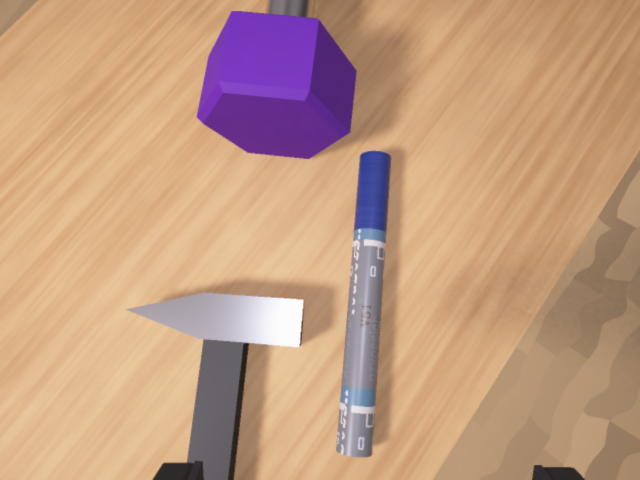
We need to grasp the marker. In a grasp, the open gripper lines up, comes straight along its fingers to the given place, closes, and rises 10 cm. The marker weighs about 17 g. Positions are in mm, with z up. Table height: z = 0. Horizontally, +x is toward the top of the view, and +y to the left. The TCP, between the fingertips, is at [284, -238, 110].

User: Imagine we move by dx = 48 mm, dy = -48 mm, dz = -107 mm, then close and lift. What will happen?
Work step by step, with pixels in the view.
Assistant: Open fingertips: [367, 297] and [511, 298]
Their height above the table: 3 mm
Way in: a finger hits the marker at [365, 317].
Answer: A finger hits the marker on the way in.

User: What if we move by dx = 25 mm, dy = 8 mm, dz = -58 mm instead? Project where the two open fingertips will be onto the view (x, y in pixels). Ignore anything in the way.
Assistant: [231, 346] and [424, 348]

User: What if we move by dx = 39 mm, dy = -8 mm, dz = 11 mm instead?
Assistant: [239, 290] and [573, 293]
